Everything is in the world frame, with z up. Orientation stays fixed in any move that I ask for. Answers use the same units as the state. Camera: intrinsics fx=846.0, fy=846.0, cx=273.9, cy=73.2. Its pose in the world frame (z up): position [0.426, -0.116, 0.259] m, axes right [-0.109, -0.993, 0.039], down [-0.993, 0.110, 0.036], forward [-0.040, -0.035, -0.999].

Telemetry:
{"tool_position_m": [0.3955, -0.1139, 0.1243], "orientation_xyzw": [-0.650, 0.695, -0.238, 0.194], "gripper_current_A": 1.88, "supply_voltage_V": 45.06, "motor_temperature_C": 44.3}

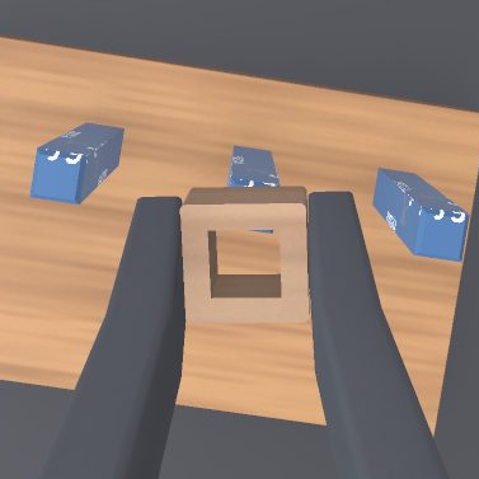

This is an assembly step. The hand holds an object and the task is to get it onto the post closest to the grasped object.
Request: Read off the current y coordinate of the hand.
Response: -0.1139
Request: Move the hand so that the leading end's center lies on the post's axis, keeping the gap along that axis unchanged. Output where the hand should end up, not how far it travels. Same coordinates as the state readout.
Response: [0.3990, -0.1148, 0.1243]
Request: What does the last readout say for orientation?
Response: [-0.650, 0.695, -0.238, 0.194]
